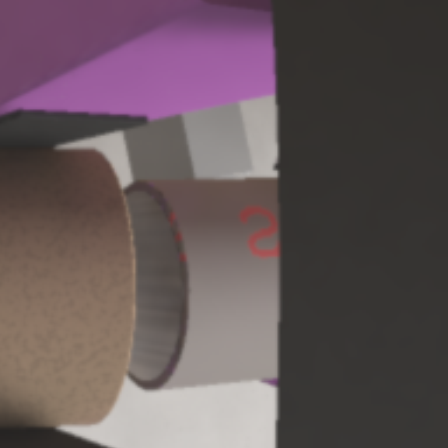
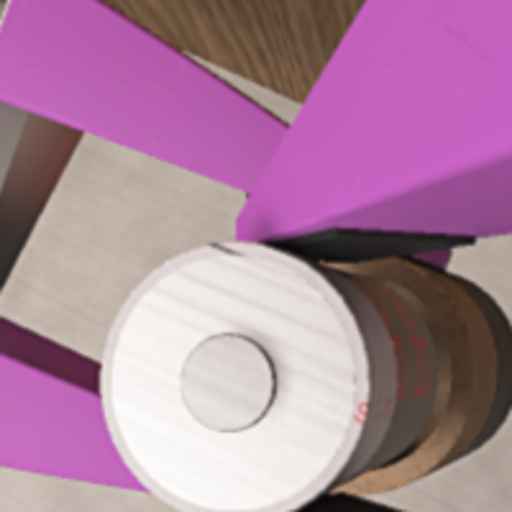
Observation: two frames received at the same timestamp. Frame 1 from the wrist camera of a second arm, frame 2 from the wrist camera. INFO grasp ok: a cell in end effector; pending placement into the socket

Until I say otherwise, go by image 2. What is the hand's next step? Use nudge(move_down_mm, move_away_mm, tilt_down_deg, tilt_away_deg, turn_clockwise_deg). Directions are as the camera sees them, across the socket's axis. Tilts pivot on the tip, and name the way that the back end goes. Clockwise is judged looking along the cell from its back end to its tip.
nudge(0.1, 0.0, 0, 5, 0)
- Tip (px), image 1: (139, 285)
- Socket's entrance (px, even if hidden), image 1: (90, 286)
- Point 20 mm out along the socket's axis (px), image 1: (209, 285)
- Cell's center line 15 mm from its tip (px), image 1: (223, 280)
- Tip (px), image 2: (340, 374)
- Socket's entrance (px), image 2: (354, 373)
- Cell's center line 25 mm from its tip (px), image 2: (304, 377)
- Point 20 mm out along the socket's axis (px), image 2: (317, 376)
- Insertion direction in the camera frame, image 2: [0.41, 0.03, 0.91]
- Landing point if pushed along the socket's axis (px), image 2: (354, 373)
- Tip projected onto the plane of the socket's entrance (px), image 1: (90, 286)
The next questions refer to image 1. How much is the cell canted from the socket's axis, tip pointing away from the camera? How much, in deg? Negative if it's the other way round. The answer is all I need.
-4
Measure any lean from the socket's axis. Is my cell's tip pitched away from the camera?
No.
